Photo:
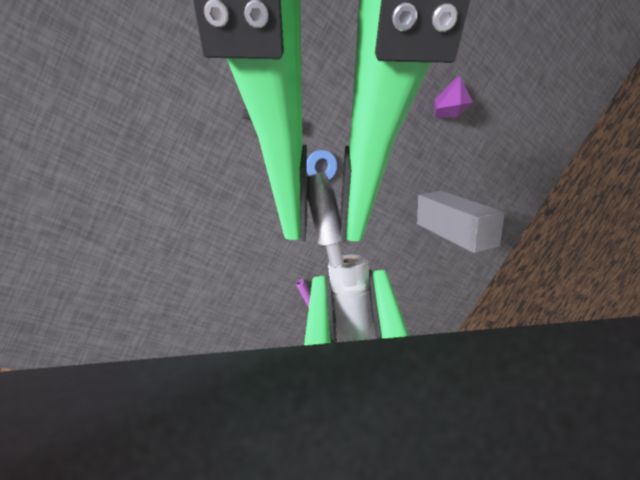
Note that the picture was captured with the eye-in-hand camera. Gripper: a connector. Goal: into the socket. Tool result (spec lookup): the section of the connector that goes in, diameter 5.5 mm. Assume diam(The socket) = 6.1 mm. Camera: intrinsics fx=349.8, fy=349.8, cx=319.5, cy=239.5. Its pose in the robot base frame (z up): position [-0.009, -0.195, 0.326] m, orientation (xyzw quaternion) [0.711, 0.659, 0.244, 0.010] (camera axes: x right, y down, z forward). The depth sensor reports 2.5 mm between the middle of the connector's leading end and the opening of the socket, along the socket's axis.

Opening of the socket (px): (347, 260)
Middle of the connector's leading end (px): (337, 266)
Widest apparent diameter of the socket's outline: 14 px
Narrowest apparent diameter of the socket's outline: 5 px
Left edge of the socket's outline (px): (340, 261)
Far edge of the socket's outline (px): (347, 258)
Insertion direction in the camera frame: [0.12, 0.96, 0.26]
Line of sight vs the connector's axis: 71°
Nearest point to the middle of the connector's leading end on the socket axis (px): (347, 255)
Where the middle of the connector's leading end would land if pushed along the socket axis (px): (338, 271)
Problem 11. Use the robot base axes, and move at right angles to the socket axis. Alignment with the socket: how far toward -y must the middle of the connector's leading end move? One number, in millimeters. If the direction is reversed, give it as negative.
-8.5
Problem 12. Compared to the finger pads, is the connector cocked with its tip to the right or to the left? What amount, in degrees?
Right, 15°
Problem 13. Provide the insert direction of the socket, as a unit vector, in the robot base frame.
[0.99, 0.07, 0.13]
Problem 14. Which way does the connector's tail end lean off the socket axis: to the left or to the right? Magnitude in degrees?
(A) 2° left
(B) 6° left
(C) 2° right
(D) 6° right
B
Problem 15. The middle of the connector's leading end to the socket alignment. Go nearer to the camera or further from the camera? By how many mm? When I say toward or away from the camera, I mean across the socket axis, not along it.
Further, 12.4 mm
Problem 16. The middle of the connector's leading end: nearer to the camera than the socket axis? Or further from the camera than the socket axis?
Nearer
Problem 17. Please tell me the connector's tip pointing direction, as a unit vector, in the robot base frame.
[0.97, 0.17, 0.18]
